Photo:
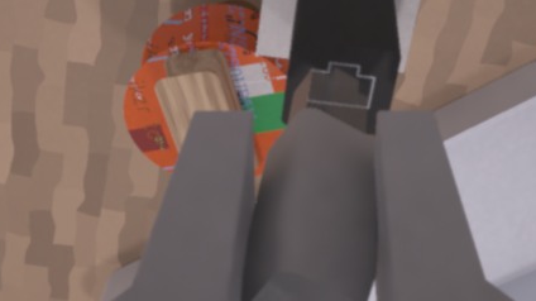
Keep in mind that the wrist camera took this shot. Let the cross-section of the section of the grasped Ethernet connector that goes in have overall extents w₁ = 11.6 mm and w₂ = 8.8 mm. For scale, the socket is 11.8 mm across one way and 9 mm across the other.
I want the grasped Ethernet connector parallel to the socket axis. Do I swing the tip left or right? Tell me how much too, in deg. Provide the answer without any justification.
3° left
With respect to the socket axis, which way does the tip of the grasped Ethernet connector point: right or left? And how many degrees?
3° right
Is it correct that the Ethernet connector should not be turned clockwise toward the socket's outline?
Yes
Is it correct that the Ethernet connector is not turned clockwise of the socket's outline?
No
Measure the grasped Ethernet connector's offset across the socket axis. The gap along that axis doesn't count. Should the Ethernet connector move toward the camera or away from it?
away
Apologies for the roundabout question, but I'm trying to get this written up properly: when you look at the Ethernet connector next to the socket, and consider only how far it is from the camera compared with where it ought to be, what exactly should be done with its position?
Move it farther from the camera
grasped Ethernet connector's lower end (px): (331, 93)
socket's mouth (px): (340, 89)
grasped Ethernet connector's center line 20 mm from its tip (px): (320, 172)
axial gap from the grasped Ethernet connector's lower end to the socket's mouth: 8.6 mm
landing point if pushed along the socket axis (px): (332, 66)
